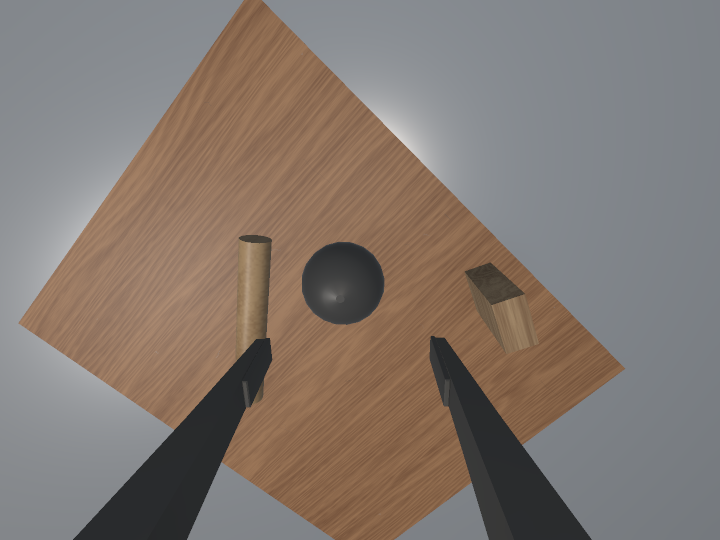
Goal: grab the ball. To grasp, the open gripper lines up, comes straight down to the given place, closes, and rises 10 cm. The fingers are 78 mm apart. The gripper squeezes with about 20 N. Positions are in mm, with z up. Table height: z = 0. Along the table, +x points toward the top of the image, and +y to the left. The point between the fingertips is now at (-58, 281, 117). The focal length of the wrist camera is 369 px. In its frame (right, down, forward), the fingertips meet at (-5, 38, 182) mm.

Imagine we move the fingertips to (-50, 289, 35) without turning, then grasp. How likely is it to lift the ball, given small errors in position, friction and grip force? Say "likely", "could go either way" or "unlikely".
likely

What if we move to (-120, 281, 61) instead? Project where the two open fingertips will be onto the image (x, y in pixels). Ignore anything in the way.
(297, 386) and (411, 386)

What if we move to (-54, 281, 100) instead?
(278, 325) and (425, 323)
